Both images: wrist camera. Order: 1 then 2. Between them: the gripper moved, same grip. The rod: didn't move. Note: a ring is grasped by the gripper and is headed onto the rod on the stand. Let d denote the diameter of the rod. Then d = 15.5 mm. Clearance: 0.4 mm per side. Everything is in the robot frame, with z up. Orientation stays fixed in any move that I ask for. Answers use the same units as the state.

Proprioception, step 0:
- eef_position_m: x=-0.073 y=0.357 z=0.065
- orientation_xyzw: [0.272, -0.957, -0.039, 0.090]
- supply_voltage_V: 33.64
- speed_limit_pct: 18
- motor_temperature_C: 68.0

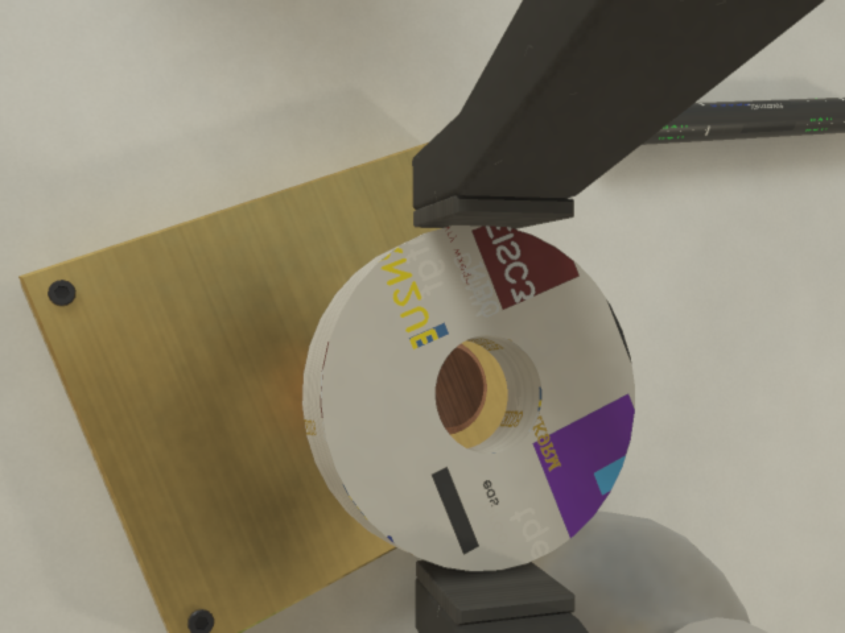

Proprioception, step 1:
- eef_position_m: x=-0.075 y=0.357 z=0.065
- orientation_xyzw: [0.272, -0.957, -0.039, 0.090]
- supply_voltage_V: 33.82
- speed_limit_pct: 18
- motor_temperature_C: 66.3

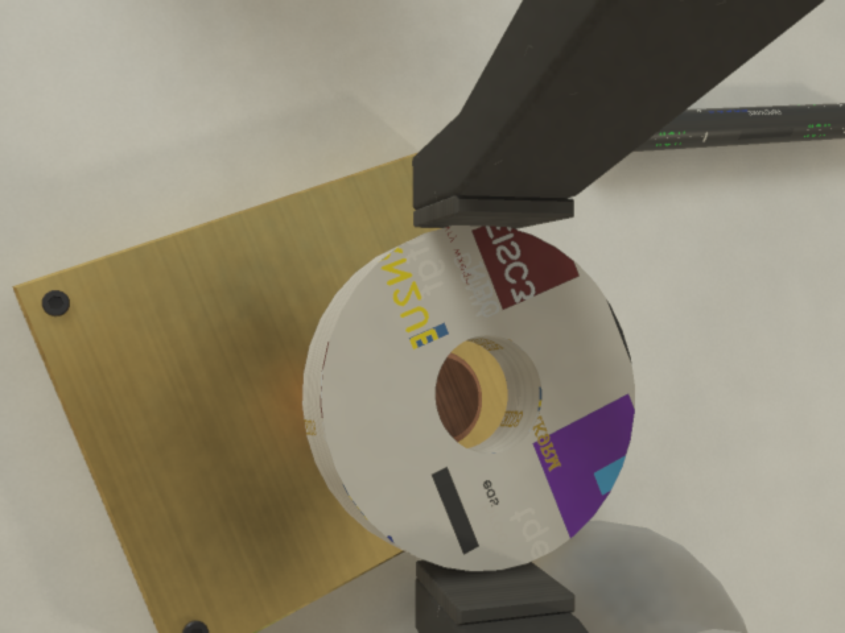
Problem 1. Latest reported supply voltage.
33.82 V

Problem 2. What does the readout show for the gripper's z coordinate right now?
0.065
